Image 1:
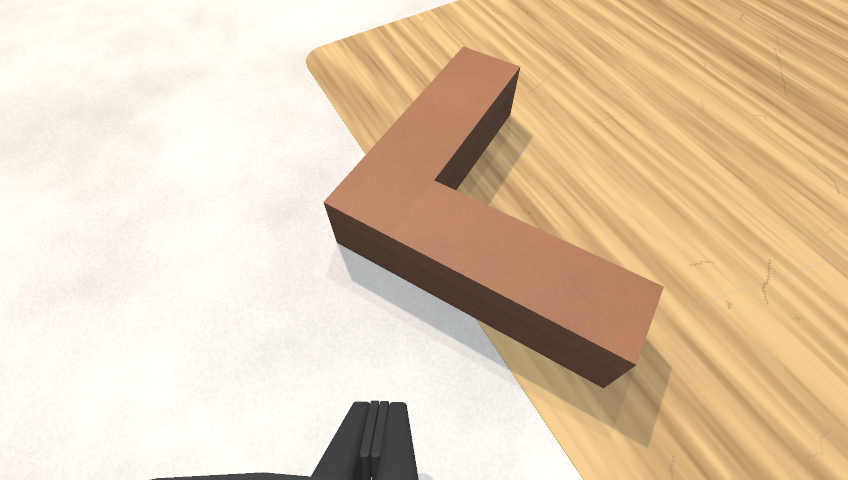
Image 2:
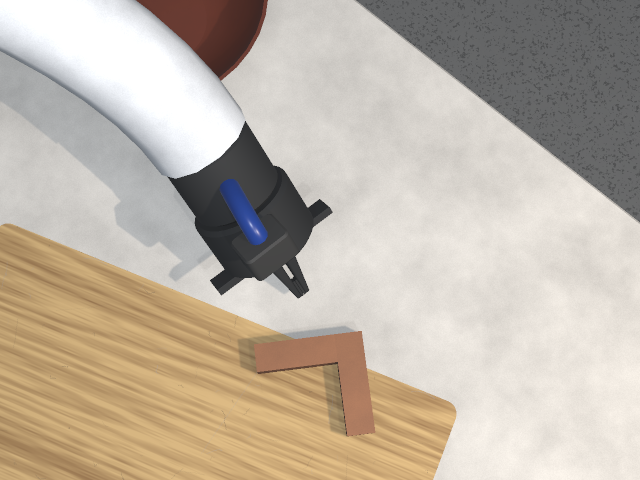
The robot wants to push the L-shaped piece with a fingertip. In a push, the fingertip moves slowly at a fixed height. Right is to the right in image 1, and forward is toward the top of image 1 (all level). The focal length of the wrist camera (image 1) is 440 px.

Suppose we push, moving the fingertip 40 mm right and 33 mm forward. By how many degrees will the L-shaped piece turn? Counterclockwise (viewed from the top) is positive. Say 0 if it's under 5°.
17

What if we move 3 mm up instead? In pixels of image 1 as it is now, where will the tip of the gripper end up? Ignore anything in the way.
(378, 409)

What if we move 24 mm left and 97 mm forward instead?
(322, 99)
